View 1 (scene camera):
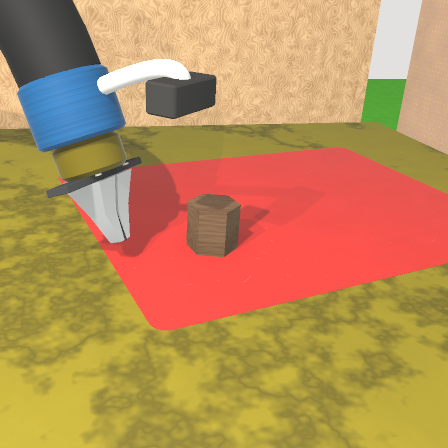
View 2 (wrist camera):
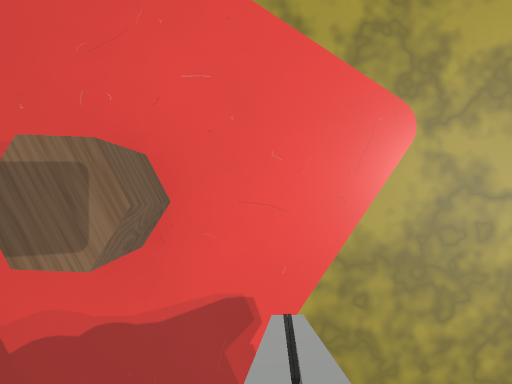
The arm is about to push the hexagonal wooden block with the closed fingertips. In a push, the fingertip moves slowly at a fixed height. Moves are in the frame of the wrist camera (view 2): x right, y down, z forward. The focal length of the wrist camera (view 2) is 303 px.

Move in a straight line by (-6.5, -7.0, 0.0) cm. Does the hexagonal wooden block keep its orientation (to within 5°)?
No.
